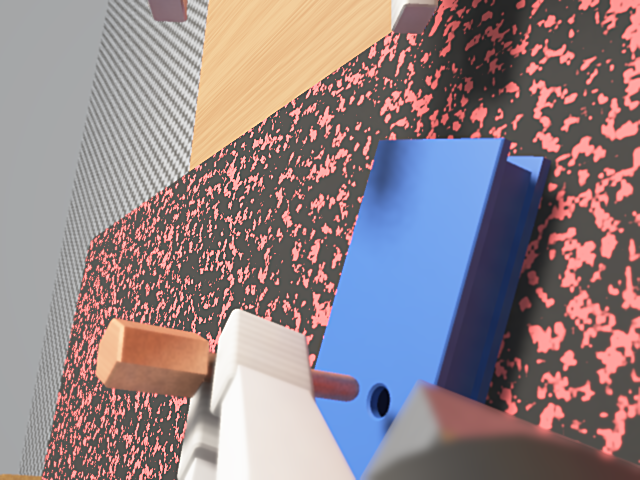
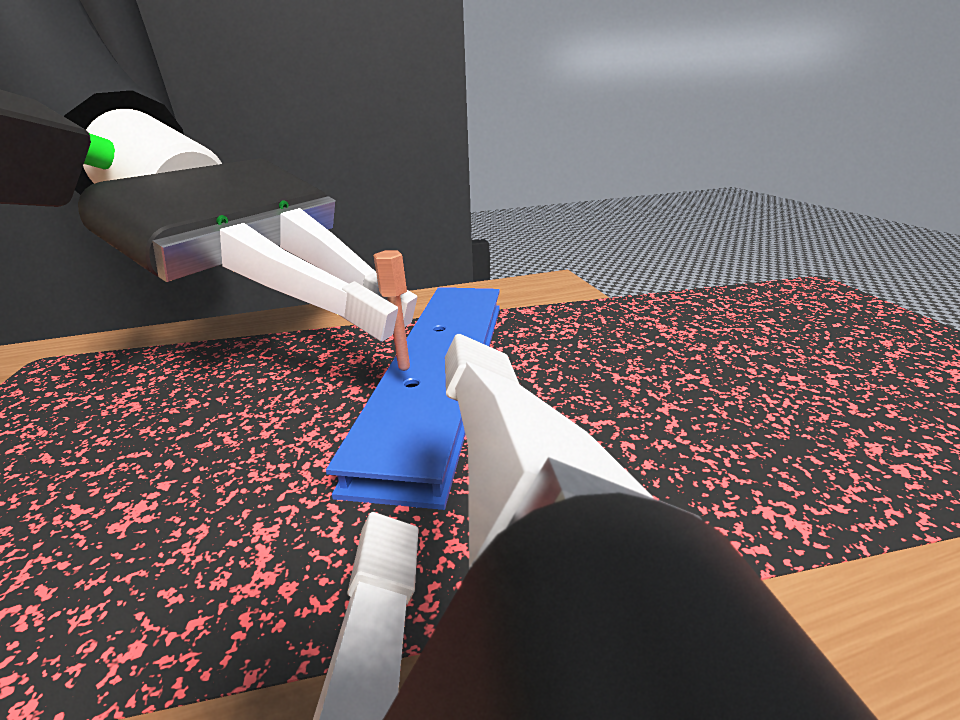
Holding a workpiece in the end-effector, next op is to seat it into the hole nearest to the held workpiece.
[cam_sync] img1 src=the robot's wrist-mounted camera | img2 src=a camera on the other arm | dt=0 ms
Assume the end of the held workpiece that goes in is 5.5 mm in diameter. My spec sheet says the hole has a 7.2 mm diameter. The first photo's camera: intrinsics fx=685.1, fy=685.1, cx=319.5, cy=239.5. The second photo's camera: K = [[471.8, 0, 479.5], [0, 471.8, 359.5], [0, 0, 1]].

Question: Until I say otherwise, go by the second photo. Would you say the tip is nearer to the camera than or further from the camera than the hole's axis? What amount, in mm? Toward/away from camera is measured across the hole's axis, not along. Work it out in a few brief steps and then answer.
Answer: The second photo: tip at [404, 370], hole at [411, 382]
The first photo: tip at [356, 390], hole at [378, 401]
Let g be the gap along the axis, d the offset away from the second photo's camera, and s the offset to the right in the second photo
s ≈ -2.5 mm
In the second photo it looks 6.2 mm out along the axis: 0.85 g + 0.53 d = 6.2
In the first photo it looks -1.7 mm across the axis (down is positive): 0.99 d + 0.12 s = -1.7
Solving: g = 8.2 mm, d = -1.4 mm
Answer: Nearer, 1.4 mm
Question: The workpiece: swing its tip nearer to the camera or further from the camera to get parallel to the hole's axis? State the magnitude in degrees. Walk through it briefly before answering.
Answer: Tip at [404, 370]
50 mm back along its center line: [389, 265]
If it were straight, that would be at [391, 265]
The difference has a component of 0.6 px further from the camera
At about 0.75 px/mm, that's 0.6 / 0.75 = 0.8 mm
Its tail end leans asin(0.8 / 50) = 1° that way, so its tip points nearer to the camera
Answer: Further, 1 deg
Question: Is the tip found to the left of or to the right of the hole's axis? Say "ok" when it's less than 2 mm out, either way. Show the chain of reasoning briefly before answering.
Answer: Tip at [404, 370], hole at [411, 382]
Gap along the axis ≈ 8.1 mm
Pushed straight in, it lands at [406, 384]
Its miss has a component of 5.3 px to the left
Scale that way ≈ 2.13 px/mm
Offset = 5.3 / 2.13 = 2.5 mm
Answer: Left
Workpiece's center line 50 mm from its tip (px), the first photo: [134, 355]
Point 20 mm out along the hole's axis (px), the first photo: [303, 389]
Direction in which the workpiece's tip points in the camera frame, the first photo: [0.80, 0.24, 0.54]
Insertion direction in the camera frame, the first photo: [0.82, 0.25, 0.52]
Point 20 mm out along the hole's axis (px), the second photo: [407, 345]
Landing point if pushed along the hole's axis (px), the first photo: [385, 394]
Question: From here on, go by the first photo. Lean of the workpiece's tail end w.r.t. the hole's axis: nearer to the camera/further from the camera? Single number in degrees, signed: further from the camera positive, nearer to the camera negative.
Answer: -1
